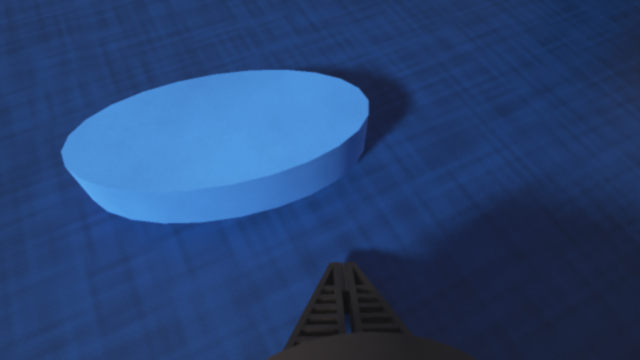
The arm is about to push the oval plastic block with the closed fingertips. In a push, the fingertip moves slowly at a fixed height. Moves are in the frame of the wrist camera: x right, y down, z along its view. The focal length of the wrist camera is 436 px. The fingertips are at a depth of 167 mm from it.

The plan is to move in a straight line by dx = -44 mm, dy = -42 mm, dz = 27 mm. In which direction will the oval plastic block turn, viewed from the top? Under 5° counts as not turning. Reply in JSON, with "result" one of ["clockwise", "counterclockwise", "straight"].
{"result": "straight"}
